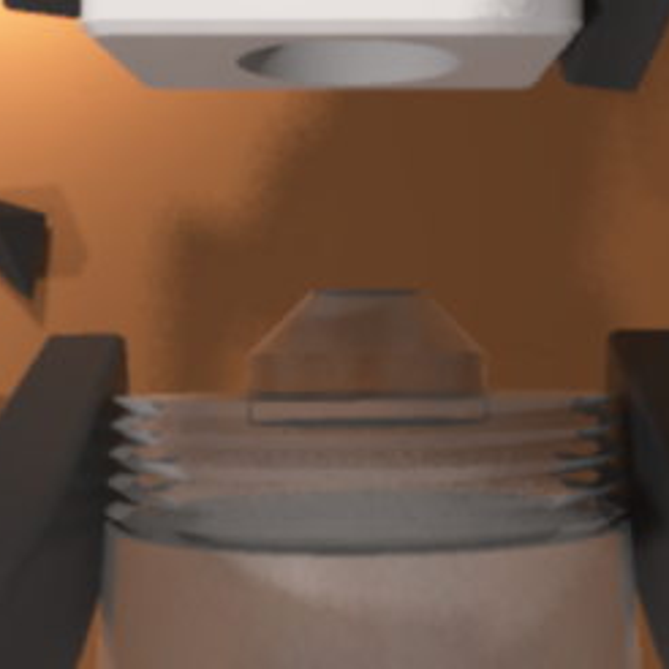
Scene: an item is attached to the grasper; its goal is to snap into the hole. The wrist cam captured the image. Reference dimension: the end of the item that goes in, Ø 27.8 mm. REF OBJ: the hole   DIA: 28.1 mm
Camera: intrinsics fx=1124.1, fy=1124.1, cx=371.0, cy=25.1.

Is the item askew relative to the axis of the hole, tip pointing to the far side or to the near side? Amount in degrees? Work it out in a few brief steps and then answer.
If it were straight, the item would be seen about 90° from end-on
It's seen about 86° from end-on
Its rear end leans 90 - 86 = 4° to the near side, so its tip points to the far side
Final answer: 4 degrees to the far side
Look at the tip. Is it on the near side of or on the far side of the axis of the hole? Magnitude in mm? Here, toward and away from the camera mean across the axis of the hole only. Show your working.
Tip at (366, 293), hole at (349, 64)
Gap along the axis ≈ 27.8 mm
Pushed straight in, it lands at (366, 64)
Its miss has a component of 0.2 px to the near side
Scale that way ≈ 1.55 px/mm
Offset = 0.2 / 1.55 = 0.1 mm
Final answer: 0.1 mm to the near side
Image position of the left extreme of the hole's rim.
(237, 64)
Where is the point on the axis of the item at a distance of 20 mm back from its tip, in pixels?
(367, 472)
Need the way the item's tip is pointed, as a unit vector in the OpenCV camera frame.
[-0.01, -0.96, 0.29]
